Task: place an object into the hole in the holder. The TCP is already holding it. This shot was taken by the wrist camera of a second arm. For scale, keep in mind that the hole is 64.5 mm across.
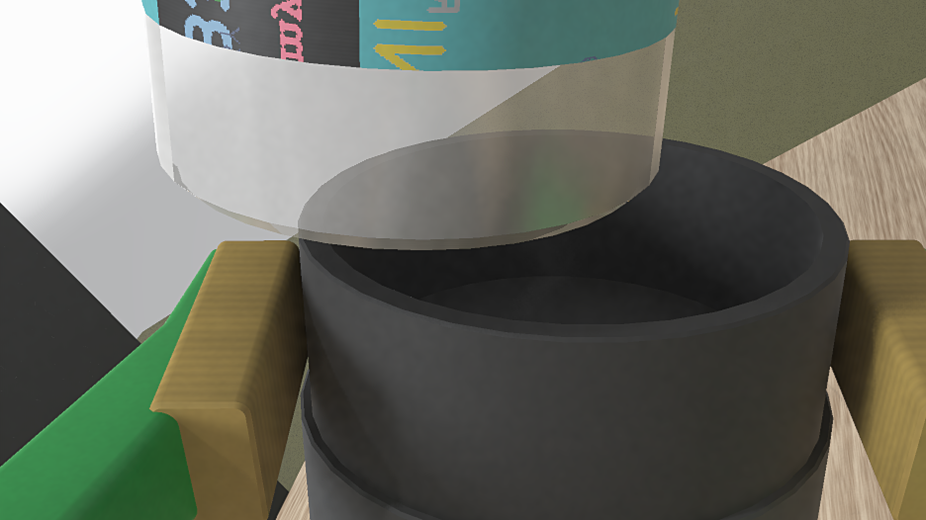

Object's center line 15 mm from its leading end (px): (415, 26)
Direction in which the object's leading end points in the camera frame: [-0.05, 0.90, 0.44]
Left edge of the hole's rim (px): (325, 208)
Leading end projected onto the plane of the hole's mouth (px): (416, 247)

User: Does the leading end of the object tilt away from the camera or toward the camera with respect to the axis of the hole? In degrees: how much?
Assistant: Away, 1°

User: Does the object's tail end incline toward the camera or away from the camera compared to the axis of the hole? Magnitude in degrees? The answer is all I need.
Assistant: Toward, 1°

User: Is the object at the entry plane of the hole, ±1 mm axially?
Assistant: No

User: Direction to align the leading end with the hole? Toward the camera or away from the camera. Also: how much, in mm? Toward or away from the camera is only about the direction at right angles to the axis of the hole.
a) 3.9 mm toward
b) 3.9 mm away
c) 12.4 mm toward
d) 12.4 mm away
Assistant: d

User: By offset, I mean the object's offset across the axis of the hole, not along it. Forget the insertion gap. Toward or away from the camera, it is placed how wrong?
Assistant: Too much toward the camera
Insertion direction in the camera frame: [-0.01, 0.90, 0.43]
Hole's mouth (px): (570, 210)

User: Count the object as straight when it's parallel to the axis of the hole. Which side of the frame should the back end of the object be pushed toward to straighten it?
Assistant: Left

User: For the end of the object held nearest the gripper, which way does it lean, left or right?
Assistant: right
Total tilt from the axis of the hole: 2°
